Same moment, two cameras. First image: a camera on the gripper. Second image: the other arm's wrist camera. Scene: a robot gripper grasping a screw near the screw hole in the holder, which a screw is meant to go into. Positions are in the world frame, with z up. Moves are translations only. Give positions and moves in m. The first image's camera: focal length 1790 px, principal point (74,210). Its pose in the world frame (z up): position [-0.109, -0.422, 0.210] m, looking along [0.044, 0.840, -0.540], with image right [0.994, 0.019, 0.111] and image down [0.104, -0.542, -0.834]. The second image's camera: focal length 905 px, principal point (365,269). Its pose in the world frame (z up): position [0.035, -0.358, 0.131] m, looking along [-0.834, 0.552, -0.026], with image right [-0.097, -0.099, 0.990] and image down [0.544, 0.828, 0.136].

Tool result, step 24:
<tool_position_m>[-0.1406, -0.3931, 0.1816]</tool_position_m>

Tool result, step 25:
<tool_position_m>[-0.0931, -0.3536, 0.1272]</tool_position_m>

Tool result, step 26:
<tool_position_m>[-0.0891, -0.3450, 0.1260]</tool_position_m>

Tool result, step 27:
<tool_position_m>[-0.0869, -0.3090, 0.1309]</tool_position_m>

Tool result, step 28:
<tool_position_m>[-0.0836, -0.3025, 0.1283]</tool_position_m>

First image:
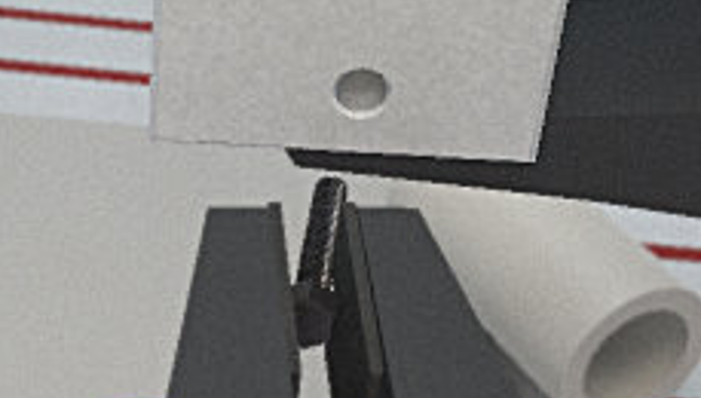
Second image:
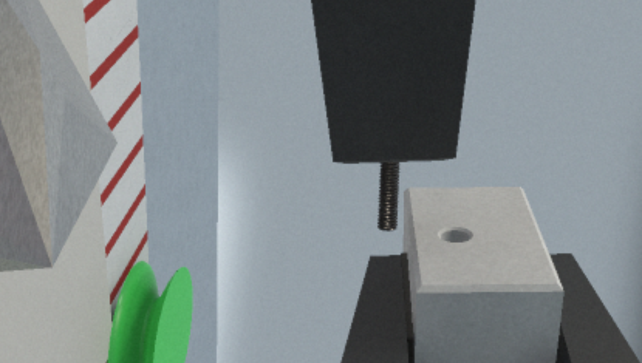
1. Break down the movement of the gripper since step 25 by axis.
[0.0095, 0.0511, 0.0011]

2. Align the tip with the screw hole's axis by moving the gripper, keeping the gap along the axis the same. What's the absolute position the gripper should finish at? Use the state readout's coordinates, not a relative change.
[-0.0831, -0.3037, 0.1383]

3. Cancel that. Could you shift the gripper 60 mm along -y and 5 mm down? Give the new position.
[-0.0836, -0.3625, 0.1233]
